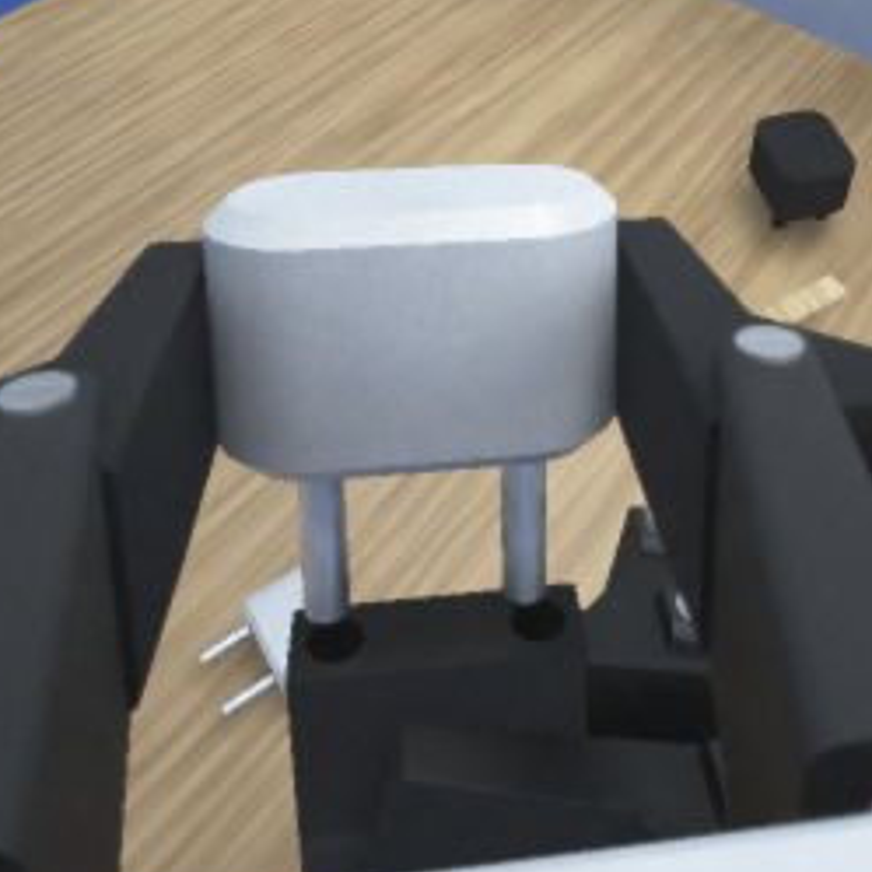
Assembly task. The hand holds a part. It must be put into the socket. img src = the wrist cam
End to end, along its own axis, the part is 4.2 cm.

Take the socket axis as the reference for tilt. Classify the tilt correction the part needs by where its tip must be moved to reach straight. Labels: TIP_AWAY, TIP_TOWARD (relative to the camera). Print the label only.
TIP_AWAY
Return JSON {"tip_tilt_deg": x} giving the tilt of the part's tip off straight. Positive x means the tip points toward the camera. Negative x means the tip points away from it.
{"tip_tilt_deg": 7}
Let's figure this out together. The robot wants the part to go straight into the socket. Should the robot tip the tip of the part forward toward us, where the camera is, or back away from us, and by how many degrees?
Back away from us, 7 degrees.
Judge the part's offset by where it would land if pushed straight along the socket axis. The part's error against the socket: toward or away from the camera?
Away
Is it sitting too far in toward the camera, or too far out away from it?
Too far out away from it
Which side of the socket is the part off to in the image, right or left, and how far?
Left, 0.9 mm
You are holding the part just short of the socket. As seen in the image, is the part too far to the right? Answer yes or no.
No
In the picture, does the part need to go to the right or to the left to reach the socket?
It needs to go to the right.
